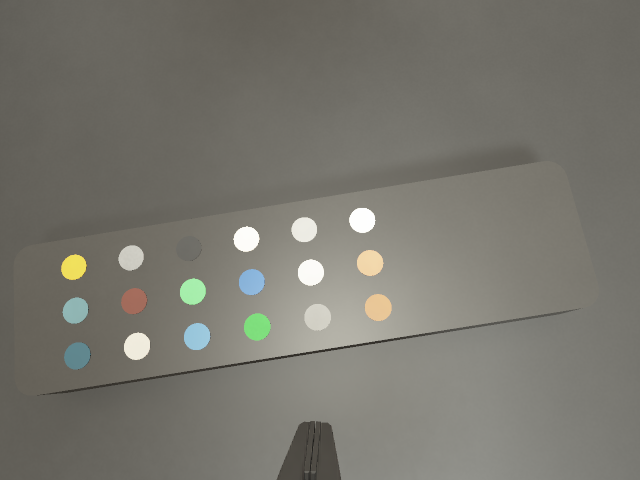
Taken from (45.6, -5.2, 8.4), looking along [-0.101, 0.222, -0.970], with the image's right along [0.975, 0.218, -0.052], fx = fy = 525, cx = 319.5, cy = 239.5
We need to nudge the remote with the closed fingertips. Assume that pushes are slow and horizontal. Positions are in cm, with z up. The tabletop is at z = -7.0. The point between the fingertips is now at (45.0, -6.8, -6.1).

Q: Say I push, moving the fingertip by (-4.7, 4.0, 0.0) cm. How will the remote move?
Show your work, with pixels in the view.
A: The push goes from (315, 428) to (186, 244).
In the view, it goes mostly up.
The center of mass is at (298, 280).
The push's line passes left of the center of mass.
Pushing up, left of the center of mass, turns it clockwise.
Answer: It slides, and turns clockwise by about 25° (seen from above).

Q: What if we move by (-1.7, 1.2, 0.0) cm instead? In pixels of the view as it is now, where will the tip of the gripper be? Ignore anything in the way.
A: (265, 368)

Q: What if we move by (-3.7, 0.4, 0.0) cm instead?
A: (186, 380)

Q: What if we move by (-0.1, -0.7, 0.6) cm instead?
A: (303, 460)

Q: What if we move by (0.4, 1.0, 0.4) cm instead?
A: (339, 395)
